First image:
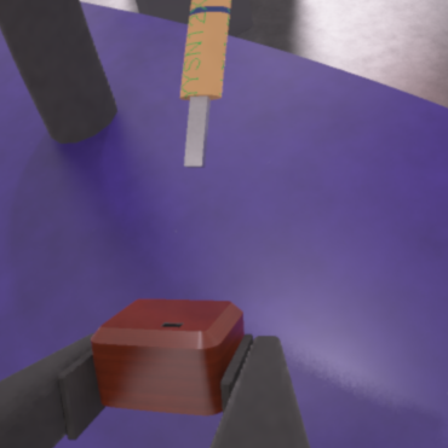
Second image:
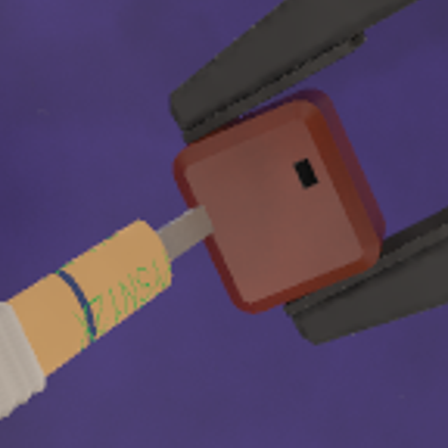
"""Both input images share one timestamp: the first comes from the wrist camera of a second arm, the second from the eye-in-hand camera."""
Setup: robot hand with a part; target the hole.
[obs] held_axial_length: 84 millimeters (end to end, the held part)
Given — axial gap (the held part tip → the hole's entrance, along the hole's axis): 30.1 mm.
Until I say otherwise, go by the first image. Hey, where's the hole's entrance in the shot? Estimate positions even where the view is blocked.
[171, 325]
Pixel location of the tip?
[194, 166]
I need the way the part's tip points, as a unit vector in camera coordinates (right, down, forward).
[-0.05, 1.00, 0.03]
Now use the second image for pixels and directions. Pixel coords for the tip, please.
[202, 219]
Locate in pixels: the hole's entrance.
[305, 173]
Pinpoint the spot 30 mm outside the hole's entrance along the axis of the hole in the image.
[277, 217]
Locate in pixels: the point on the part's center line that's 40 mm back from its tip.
[43, 327]
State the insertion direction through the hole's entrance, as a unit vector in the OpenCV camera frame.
[0.16, -0.25, 0.95]
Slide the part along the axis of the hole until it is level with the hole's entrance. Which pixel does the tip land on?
[240, 175]
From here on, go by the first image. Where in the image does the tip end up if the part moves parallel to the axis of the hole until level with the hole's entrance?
[202, 311]
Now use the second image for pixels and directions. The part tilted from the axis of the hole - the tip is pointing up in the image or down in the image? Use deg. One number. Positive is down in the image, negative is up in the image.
-5
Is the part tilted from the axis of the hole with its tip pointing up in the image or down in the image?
up
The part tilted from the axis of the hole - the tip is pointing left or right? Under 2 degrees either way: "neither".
right
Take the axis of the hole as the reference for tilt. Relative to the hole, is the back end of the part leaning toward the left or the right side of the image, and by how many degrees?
Toward the left side, 14 degrees
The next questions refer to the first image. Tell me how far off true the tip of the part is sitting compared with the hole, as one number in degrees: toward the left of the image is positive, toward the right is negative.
7°
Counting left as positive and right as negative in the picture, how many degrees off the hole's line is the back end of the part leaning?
-7°
